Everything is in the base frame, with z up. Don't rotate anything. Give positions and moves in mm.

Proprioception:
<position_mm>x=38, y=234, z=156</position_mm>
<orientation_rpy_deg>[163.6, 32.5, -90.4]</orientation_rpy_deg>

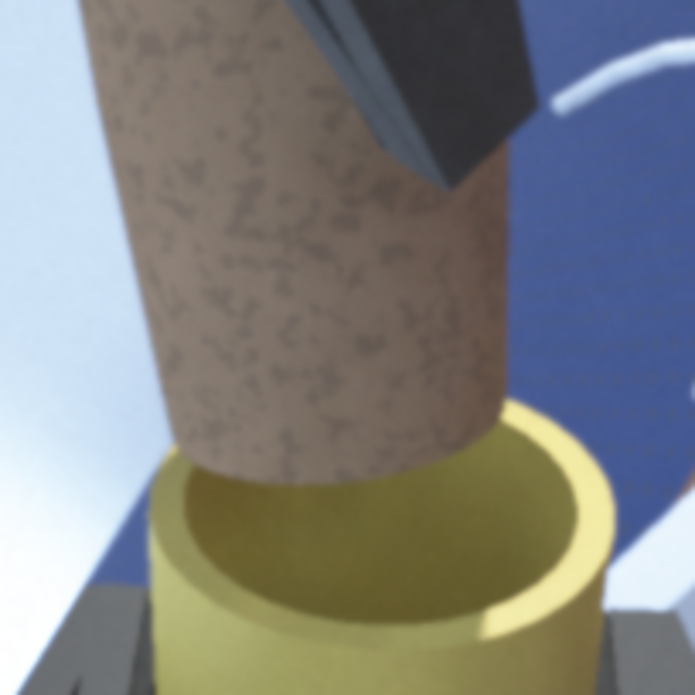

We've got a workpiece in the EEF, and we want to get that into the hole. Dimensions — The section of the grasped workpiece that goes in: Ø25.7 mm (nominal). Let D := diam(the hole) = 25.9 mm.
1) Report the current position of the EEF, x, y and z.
x=38, y=234, z=156
